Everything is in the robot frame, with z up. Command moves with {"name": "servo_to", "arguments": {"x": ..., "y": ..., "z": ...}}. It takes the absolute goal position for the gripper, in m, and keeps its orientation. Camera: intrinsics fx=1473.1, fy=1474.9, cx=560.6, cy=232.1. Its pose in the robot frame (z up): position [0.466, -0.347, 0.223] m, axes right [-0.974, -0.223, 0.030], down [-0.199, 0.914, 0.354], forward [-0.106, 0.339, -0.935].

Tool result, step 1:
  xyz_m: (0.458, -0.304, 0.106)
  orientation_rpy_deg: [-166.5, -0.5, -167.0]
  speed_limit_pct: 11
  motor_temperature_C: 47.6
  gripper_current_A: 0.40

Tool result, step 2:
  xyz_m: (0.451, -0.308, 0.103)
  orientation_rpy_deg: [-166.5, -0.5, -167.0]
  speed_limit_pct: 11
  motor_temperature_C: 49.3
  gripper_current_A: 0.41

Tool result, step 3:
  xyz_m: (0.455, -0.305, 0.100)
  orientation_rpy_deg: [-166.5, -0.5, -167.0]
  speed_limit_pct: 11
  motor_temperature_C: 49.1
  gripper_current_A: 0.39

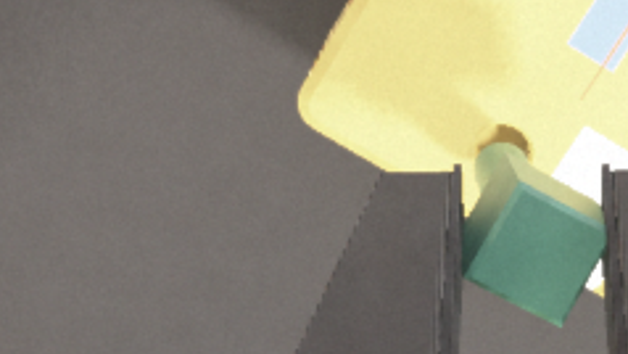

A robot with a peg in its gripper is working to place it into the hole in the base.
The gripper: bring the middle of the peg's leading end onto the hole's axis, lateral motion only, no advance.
{"name": "servo_to", "arguments": {"x": 0.455, "y": -0.305, "z": 0.100}}
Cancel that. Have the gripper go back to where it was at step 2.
{"name": "servo_to", "arguments": {"x": 0.451, "y": -0.308, "z": 0.103}}
